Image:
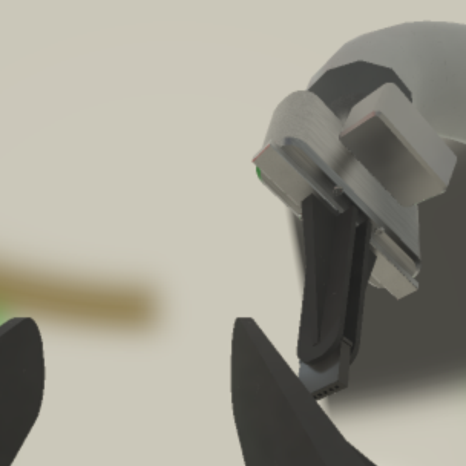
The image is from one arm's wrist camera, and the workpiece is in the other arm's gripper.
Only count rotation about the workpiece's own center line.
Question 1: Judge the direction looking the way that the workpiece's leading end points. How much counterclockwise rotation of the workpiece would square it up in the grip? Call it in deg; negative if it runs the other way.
4
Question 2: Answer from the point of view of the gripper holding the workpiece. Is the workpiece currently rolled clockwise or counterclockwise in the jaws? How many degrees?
4° clockwise
